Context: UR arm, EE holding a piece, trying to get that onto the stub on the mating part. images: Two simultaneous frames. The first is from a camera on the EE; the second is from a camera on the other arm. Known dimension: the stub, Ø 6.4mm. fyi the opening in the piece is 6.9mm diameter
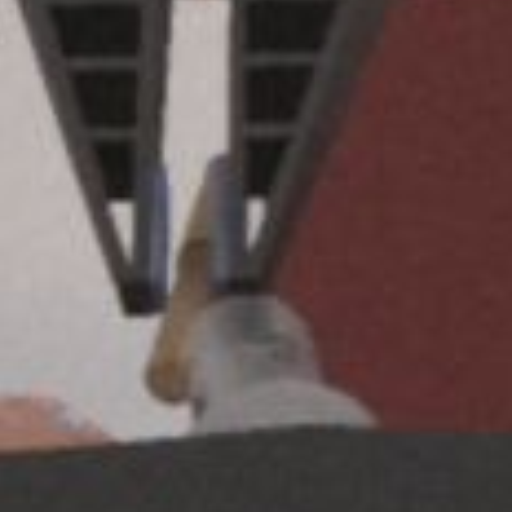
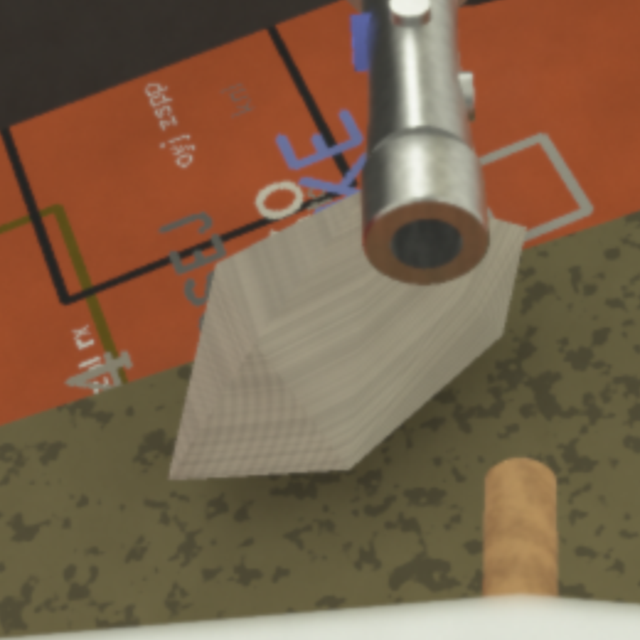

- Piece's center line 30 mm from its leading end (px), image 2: [412, 40]
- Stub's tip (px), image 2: [520, 473]
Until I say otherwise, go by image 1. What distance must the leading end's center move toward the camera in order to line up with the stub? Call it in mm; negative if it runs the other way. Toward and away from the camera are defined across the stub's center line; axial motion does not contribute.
-9.8
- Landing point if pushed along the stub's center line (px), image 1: [254, 304]
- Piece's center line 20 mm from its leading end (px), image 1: [263, 411]
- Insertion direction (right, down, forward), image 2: [0.00, 0.76, -0.65]
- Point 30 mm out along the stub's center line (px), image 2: [520, 242]
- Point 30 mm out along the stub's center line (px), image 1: [149, 471]
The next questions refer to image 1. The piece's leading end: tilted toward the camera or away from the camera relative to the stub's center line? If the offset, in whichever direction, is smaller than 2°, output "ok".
Away
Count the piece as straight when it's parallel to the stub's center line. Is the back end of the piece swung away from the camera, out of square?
No
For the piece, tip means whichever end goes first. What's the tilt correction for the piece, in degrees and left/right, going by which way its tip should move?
4° right
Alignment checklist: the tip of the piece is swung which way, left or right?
left
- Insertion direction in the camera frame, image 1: [-0.06, -0.04, 1.00]
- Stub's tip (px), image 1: [173, 379]
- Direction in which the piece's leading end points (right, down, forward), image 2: [0.09, 0.78, -0.61]
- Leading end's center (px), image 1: [248, 358]
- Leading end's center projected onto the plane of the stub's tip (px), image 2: [417, 416]
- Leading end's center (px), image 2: [426, 244]
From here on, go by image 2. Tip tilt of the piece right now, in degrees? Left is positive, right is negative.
-5°
